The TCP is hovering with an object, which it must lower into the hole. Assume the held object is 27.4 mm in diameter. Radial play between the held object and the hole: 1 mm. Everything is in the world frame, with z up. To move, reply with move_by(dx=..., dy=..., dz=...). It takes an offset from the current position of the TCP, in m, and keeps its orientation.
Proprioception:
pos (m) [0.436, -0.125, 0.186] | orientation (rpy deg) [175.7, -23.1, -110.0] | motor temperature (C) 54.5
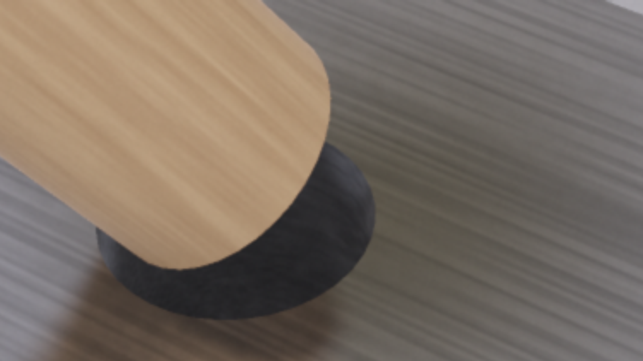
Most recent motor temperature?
54.5 C

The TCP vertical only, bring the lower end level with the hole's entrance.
move_by(dx=0.000, dy=0.000, dz=-0.009)

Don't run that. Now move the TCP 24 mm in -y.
move_by(dx=0.000, dy=-0.024, dz=0.000)
